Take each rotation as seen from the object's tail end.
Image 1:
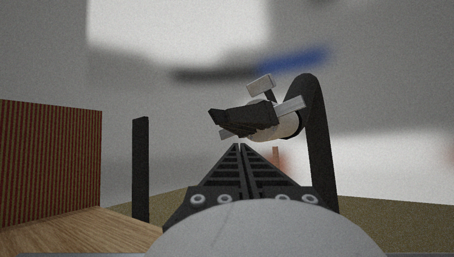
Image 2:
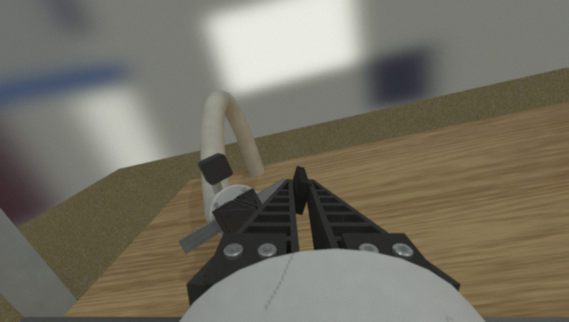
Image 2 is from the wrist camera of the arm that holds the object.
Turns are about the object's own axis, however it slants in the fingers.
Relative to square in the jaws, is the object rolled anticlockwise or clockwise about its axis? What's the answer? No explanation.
clockwise
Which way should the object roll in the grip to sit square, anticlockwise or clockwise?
anticlockwise
